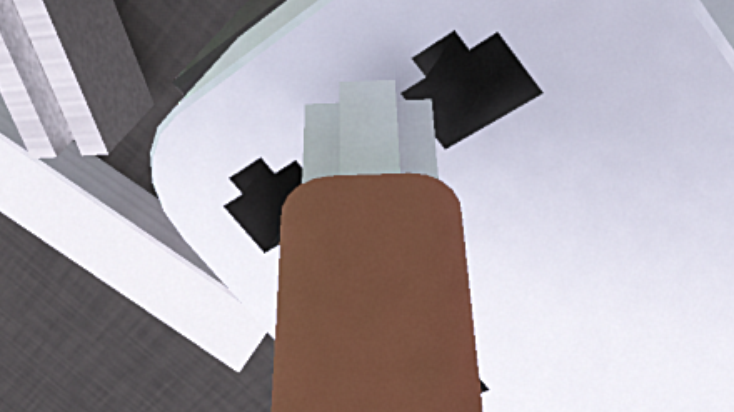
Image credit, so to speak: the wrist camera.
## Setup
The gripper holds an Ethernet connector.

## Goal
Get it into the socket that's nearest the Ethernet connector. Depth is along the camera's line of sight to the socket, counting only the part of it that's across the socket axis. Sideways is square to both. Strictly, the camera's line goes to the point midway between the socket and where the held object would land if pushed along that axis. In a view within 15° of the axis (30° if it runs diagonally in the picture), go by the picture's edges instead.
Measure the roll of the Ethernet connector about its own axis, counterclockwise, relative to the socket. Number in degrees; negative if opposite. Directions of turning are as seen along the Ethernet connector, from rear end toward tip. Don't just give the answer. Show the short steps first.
Across its tip, its midline runs from (306, 132) to (430, 128)
Matched to the socket, that would run from (323, 165) to (415, 93)
So it's rolled about 41° clockwise
Answer: -41
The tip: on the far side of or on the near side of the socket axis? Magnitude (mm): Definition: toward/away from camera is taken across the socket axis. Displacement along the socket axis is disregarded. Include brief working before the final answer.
Tip at (368, 130), socket at (470, 93)
Gap along the axis ≈ 3.6 mm
Pushed straight in, it lands at (382, 111)
Its miss has a component of 64.6 px to the far side
Scale that way ≈ 8.92 px/mm
Offset = 64.6 / 8.92 = 7.2 mm
Answer: 7.2 mm to the far side
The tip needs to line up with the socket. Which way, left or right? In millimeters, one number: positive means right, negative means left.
+5.9
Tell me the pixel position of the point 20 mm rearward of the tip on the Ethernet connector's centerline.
(372, 268)
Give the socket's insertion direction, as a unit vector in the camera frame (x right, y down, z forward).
[0.38, -0.64, 0.66]
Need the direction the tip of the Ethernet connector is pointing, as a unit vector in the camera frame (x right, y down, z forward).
[0.01, -0.71, 0.71]
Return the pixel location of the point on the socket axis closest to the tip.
(458, 112)
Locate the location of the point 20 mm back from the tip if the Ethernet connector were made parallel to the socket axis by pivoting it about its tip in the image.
(282, 253)
